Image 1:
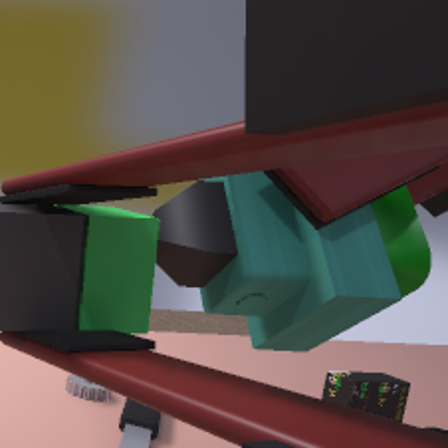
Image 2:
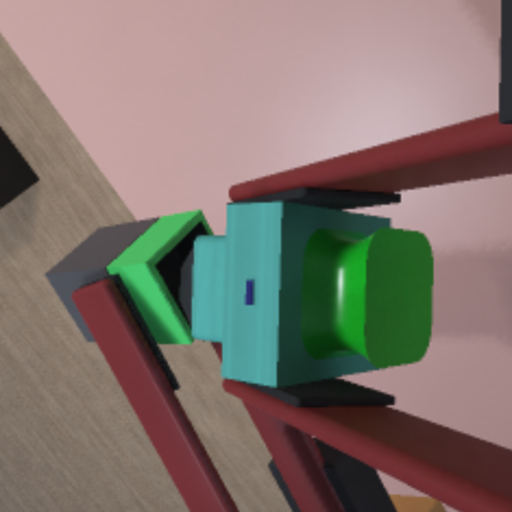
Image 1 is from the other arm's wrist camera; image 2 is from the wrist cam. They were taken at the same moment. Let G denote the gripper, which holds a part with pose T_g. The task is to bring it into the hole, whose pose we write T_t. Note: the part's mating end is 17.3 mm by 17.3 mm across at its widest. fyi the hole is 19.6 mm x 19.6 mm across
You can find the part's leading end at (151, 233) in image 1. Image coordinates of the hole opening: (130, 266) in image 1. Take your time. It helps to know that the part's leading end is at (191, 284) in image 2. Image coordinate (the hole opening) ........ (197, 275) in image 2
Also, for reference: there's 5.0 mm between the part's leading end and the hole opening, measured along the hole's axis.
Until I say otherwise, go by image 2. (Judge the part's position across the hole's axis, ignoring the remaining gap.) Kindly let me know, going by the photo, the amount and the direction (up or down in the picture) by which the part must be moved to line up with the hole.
Up, 2 mm
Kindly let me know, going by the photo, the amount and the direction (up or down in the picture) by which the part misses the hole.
Down, 2 mm
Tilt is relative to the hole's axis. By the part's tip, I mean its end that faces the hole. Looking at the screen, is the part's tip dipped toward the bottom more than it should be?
No
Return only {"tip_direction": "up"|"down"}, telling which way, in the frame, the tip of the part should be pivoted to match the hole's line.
{"tip_direction": "down"}
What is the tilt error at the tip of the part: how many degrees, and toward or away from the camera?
3.4° toward the camera
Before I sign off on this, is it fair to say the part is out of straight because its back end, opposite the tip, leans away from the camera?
Yes
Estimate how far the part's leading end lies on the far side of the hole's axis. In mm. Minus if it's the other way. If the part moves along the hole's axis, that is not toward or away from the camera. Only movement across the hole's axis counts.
-7
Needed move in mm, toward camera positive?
-7 mm
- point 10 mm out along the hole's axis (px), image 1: (174, 267)
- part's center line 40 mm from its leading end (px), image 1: (335, 242)
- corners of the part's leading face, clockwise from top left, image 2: (180, 268), (202, 269), (201, 300), (179, 300)
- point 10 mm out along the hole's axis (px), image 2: (227, 273)
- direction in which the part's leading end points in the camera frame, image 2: [-0.69, -0.01, 0.73]
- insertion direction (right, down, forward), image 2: [-0.64, 0.08, 0.77]
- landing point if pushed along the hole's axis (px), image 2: (176, 285)
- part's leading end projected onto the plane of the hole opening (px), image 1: (129, 232)
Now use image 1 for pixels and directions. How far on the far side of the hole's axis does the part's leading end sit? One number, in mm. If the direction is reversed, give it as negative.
1
